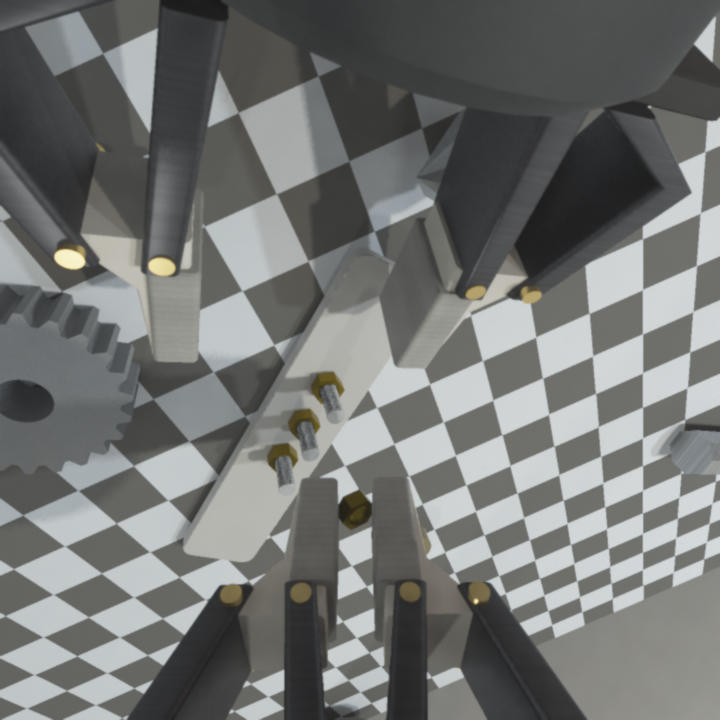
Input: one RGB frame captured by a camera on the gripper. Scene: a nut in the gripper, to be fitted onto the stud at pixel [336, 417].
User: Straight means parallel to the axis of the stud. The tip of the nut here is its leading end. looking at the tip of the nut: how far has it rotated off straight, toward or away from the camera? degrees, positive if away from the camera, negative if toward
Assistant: -4°
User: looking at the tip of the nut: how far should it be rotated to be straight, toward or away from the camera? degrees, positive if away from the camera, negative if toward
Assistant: +4°
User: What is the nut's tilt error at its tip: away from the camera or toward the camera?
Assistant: The tip is off by 4° toward the camera.
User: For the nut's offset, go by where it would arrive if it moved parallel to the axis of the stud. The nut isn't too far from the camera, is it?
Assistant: Yes, it is.
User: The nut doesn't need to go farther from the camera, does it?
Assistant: No, it doesn't.
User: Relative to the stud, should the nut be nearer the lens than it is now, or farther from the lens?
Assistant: Nearer
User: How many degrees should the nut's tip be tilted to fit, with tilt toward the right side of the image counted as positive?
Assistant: 18°
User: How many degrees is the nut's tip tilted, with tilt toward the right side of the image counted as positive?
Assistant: -18°
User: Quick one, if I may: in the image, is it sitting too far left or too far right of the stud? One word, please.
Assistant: left
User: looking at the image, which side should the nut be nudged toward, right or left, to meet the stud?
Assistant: right
